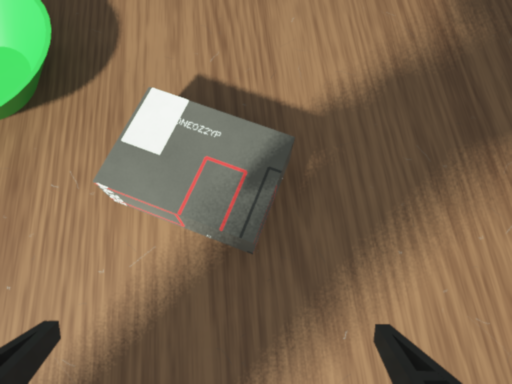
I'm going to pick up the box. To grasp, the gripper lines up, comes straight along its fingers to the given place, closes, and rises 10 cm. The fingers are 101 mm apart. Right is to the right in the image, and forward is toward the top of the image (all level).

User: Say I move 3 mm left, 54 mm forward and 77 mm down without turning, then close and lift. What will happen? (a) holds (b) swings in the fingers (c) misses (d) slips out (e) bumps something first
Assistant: d
